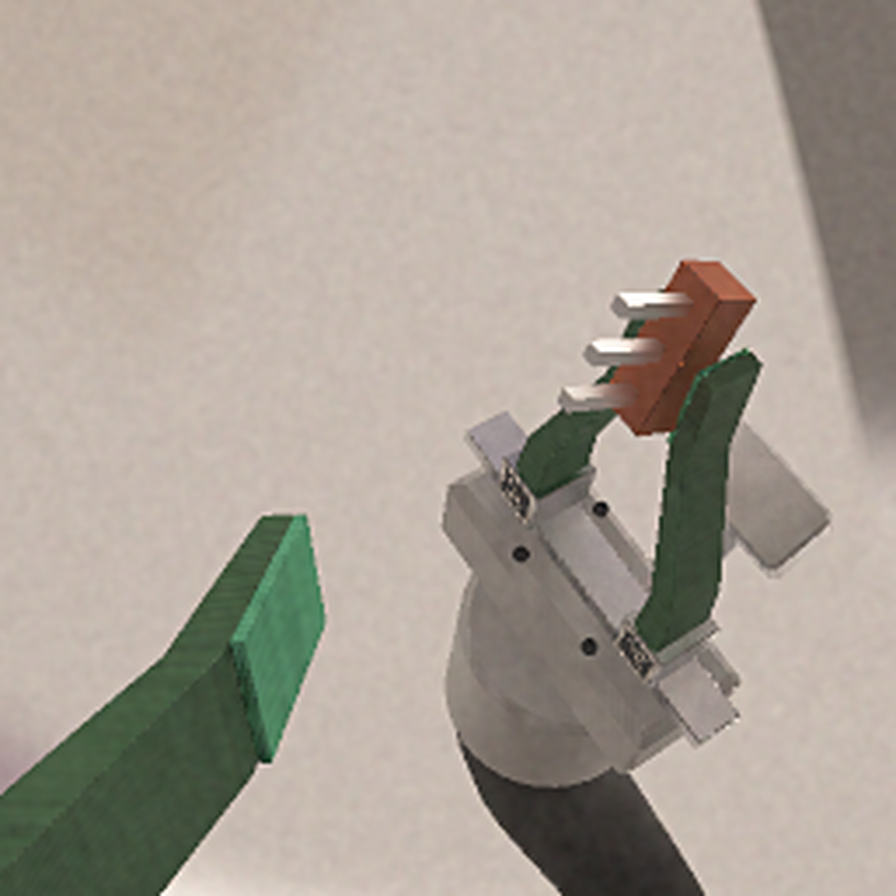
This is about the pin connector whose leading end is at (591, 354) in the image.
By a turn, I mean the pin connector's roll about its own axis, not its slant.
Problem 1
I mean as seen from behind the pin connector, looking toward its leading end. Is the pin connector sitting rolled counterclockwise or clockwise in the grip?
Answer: Clockwise

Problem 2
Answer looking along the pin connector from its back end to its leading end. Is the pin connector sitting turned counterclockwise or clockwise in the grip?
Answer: Clockwise

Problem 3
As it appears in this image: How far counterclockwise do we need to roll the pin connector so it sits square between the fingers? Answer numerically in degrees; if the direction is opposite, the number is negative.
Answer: -7
